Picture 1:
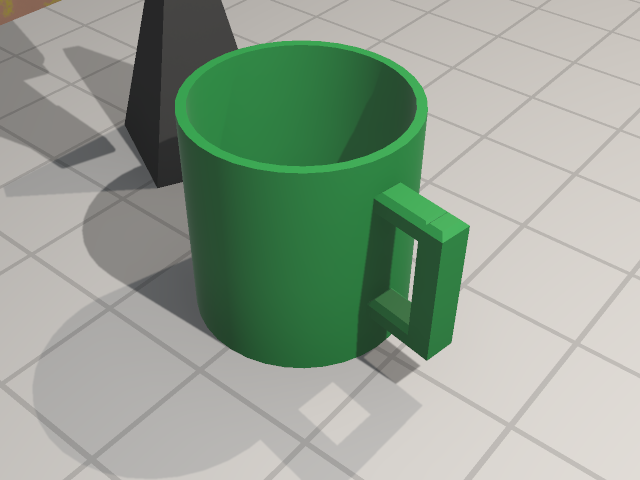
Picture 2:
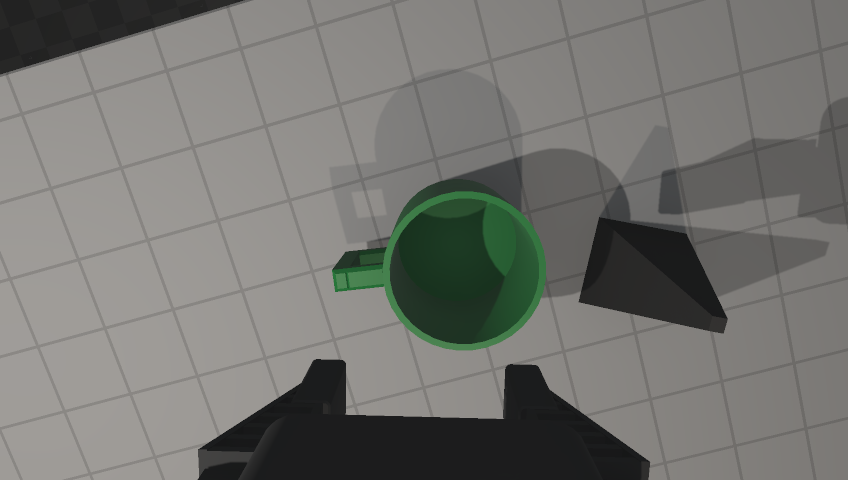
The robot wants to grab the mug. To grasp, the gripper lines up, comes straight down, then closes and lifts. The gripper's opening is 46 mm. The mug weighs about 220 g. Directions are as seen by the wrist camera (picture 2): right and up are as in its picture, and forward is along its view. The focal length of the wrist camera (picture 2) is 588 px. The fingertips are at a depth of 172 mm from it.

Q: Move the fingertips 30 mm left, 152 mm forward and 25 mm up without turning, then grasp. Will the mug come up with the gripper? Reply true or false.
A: true
